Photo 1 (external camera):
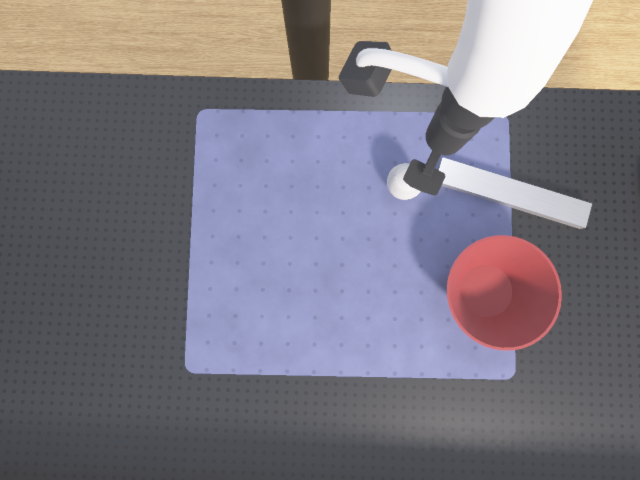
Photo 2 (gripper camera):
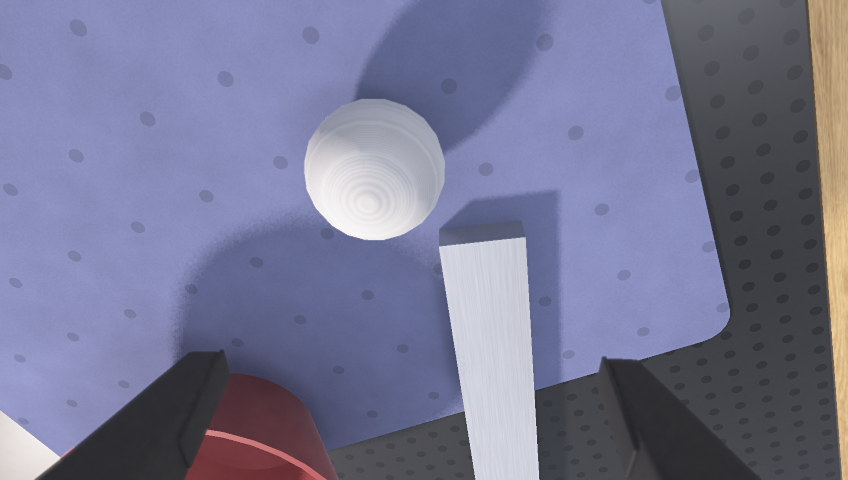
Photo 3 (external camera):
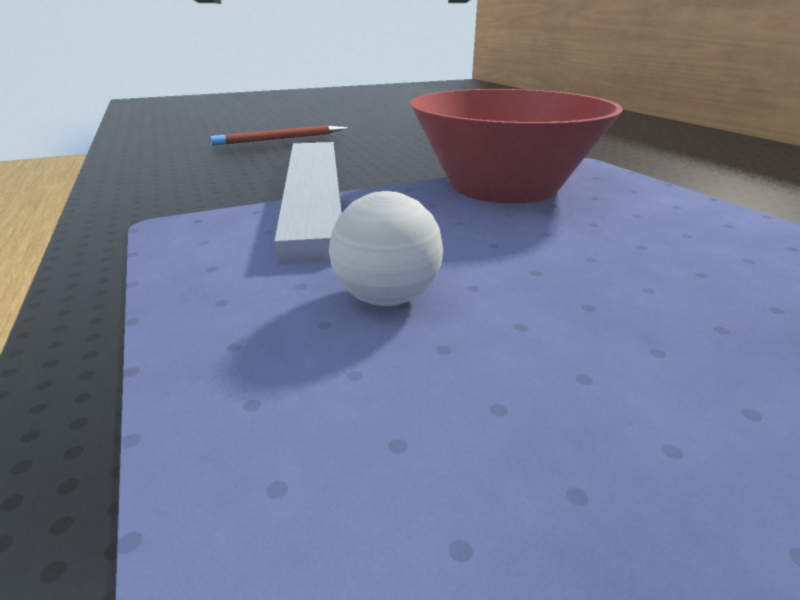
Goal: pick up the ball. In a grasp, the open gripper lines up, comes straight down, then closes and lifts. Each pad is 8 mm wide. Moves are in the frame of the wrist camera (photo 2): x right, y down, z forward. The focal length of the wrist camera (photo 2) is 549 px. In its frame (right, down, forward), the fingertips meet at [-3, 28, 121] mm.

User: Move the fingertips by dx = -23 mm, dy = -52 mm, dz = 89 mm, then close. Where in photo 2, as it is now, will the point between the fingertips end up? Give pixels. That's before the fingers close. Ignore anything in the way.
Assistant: [356, 177]

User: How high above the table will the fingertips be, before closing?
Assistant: 17 mm

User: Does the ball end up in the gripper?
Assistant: Yes

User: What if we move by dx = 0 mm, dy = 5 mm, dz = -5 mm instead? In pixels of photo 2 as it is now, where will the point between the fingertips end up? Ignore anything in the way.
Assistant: [412, 392]

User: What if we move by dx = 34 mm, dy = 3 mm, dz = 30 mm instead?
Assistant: [538, 351]

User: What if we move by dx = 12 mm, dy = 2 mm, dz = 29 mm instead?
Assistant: [456, 348]

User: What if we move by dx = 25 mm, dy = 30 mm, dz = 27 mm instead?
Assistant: [506, 455]
